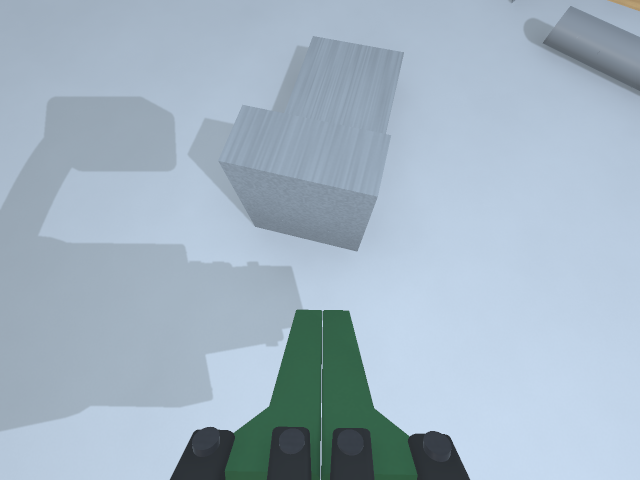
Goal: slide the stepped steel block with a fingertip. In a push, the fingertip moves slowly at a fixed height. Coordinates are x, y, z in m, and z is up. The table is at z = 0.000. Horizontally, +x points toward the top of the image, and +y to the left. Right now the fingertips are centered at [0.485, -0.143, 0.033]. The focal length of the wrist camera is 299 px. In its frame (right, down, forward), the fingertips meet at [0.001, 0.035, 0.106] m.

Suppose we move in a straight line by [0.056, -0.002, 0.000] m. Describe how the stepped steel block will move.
It slides along with almost no turn.
